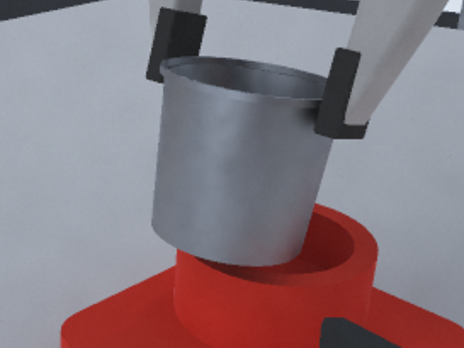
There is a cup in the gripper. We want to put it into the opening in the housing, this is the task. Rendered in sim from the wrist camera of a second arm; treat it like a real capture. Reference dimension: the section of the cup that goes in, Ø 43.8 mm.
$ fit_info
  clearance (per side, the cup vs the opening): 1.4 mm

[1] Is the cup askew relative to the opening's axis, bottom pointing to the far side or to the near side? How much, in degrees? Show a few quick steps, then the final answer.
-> If it were straight, the cup would be seen about 63° from end-on
It's seen about 68° from end-on
Its top leans 68 - 63 = 5° to the far side, so its bottom points to the near side
Answer: Near side, 5°
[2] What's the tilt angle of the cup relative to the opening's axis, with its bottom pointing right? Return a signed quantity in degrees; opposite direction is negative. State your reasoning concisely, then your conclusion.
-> Bottom at (225, 232)
30 mm back along its center line: (244, 134)
If it were straight, that would be at (233, 136)
The difference has a component of 10.2 px right
At about 3.65 px/mm, that's 10.2 / 3.65 = 2.8 mm
Its top leans asin(2.8 / 30) = 5° that way, so its bottom points left
Answer: -5
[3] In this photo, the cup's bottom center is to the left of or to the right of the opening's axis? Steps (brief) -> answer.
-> Bottom at (225, 232), opening at (275, 235)
Gap along the axis ≈ 5.9 mm
Pushed straight in, it lands at (224, 250)
Its miss has a component of 49.9 px left
Scale that way ≈ 3.38 px/mm
Offset = 49.9 / 3.38 = 14.8 mm
Answer: Left
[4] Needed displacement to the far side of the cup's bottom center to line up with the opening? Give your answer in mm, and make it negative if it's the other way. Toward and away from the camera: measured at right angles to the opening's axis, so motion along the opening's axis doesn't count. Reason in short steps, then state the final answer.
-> Bottom at (225, 232), opening at (275, 235)
Gap along the axis ≈ 5.9 mm
Pushed straight in, it lands at (224, 250)
Its miss has a component of 20.2 px to the near side
Scale that way ≈ 1.53 px/mm
Offset = 20.2 / 1.53 = 13.2 mm
Answer: 13.2
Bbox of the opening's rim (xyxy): [199, 203, 354, 274]
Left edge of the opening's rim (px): (200, 227)
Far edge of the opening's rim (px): (276, 204)
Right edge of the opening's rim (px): (354, 243)
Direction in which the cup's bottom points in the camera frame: [-0.12, 0.94, 0.33]
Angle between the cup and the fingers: 6°
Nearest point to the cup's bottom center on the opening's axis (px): (277, 218)
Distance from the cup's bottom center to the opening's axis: 19.8 mm
